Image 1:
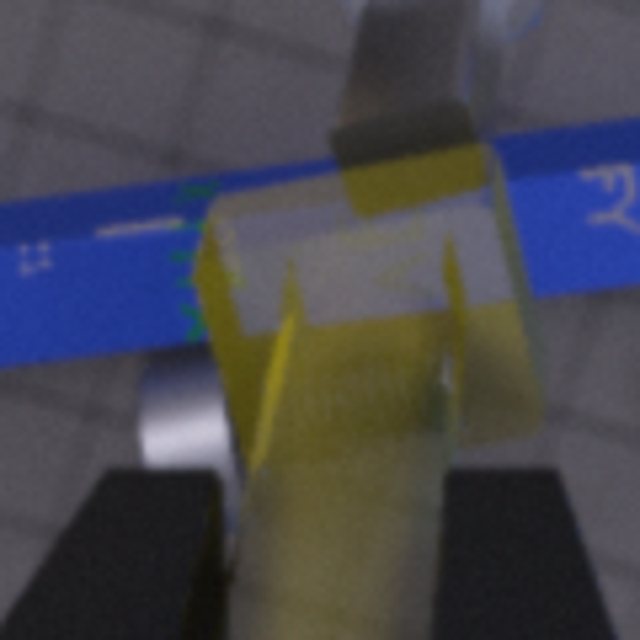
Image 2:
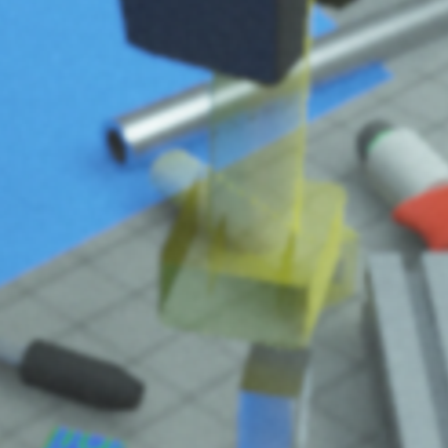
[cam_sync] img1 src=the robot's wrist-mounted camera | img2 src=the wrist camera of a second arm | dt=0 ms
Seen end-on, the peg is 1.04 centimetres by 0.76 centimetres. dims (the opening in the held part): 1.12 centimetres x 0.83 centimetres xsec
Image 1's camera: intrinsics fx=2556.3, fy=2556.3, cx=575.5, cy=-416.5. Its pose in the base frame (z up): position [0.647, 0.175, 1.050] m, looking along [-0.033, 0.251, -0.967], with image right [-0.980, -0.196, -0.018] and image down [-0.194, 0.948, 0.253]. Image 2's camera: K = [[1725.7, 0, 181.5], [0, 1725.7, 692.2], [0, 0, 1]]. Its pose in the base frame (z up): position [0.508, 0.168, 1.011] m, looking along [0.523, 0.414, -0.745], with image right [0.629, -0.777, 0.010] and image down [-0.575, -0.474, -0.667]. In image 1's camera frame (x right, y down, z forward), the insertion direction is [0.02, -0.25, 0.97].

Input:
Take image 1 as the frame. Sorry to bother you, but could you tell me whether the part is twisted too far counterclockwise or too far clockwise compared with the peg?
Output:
Clockwise
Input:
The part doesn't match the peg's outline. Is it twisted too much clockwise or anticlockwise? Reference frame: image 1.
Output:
clockwise
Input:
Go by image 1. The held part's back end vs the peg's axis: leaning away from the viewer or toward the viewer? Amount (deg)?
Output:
toward, 0.5°
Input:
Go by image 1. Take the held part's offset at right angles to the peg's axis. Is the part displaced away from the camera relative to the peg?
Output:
Yes
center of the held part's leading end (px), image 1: [379, 279]
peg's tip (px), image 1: [409, 158]
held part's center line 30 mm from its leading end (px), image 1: [341, 546]
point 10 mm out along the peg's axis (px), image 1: [397, 227]
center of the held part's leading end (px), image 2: [250, 288]
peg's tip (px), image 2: [275, 369]
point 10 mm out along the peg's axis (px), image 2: [280, 299]
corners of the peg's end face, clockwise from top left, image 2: [252, 339], [313, 346], [300, 400], [237, 391]
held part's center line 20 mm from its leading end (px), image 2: [256, 134]
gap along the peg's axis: 9.2 mm
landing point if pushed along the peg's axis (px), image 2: [247, 352]
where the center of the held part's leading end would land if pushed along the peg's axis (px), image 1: [391, 214]
